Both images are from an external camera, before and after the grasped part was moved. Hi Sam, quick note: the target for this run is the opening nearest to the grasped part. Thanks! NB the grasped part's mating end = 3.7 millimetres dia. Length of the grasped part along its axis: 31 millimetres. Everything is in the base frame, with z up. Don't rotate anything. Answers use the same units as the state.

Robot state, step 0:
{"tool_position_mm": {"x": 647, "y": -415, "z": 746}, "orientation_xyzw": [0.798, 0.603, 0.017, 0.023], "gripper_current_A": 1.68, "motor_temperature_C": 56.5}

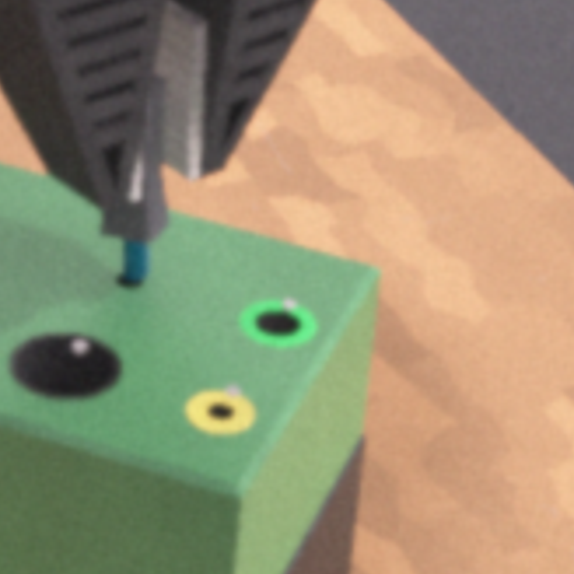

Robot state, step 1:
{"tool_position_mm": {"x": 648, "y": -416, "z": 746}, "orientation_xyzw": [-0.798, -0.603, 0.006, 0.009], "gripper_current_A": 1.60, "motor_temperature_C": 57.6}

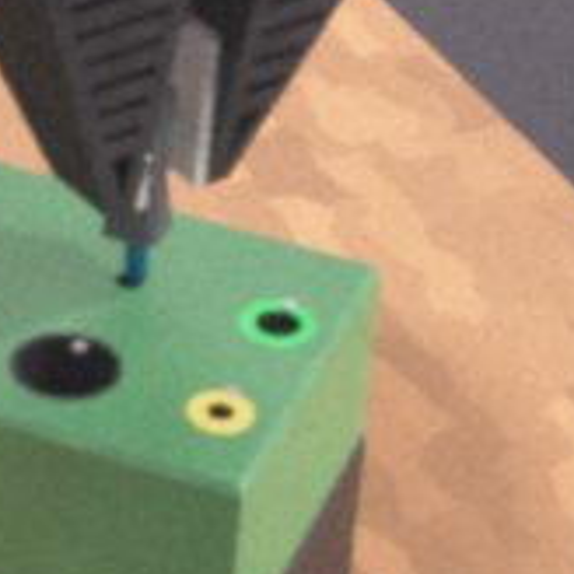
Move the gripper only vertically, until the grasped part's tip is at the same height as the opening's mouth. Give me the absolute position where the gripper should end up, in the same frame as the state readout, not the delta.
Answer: {"x": 648, "y": -416, "z": 746}
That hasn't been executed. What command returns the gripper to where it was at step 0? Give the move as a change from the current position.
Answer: {"x": -1, "y": 1, "z": 0}
